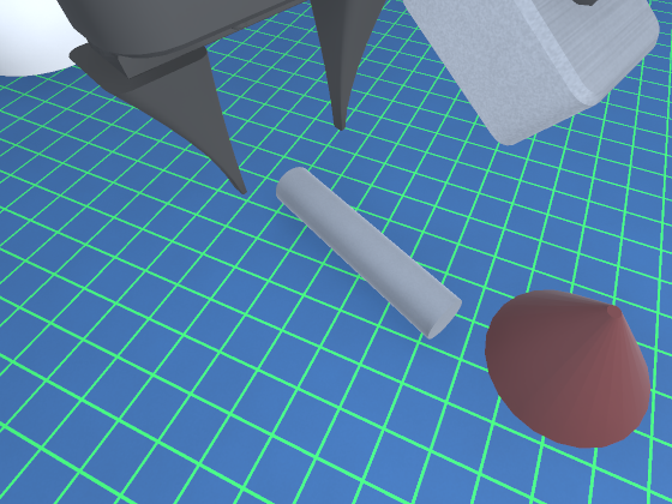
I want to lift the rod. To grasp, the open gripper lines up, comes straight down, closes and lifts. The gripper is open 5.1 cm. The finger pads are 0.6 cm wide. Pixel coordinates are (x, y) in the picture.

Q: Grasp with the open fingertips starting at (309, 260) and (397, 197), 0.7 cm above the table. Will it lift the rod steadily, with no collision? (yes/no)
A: yes
